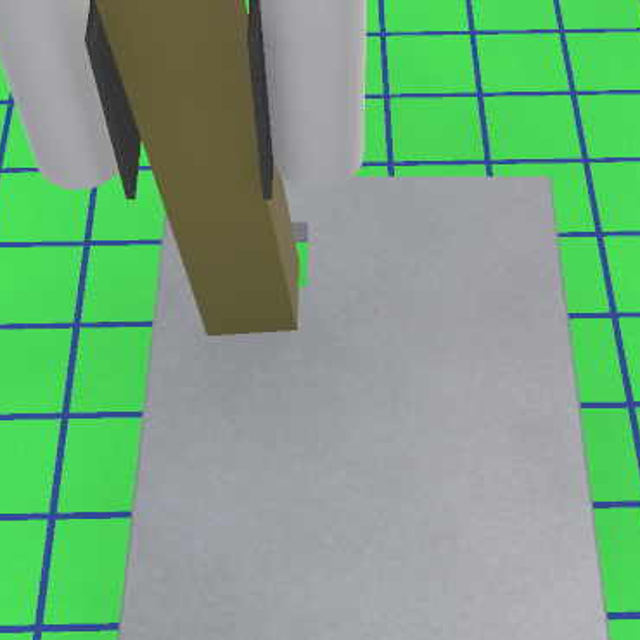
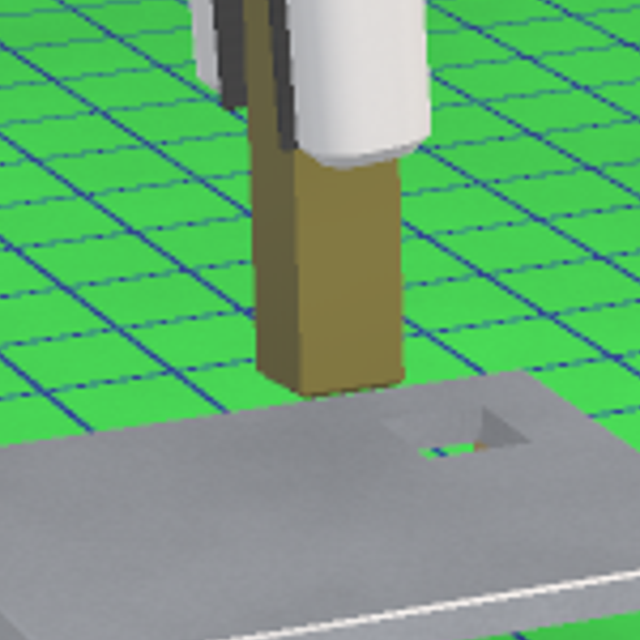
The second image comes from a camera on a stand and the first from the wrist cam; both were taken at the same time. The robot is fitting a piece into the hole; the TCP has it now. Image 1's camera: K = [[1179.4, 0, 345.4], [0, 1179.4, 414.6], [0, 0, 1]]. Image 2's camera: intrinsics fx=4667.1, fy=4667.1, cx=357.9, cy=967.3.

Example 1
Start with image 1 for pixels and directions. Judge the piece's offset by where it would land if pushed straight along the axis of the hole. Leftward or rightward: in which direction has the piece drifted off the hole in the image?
Leftward

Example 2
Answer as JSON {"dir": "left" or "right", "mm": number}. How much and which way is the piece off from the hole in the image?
{"dir": "left", "mm": 1.8}

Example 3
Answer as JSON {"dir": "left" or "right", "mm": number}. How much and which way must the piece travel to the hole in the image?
{"dir": "right", "mm": 1.8}

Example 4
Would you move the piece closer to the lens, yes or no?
No

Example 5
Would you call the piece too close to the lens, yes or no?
Yes

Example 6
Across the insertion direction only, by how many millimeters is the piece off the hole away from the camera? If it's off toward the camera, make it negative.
-13.4 mm

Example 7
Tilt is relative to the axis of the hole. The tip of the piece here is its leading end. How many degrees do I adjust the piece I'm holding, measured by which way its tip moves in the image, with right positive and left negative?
-6°

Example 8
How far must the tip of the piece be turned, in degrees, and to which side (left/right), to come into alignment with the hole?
6 degrees, left
